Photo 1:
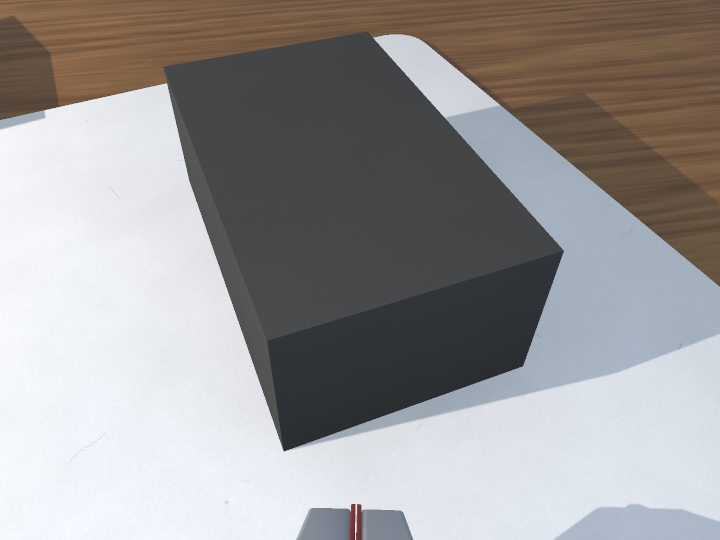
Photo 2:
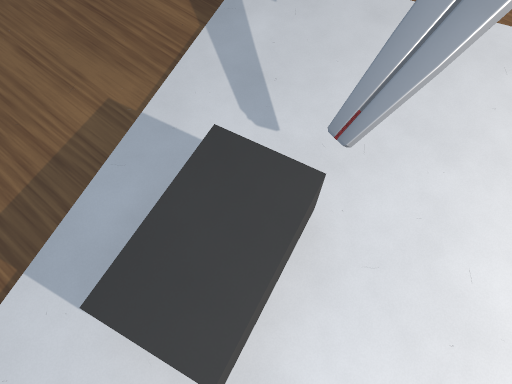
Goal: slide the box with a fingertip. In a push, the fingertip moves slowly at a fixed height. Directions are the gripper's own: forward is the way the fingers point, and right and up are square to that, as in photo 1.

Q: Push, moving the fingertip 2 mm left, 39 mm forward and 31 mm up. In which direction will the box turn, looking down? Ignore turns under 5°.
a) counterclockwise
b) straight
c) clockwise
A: b
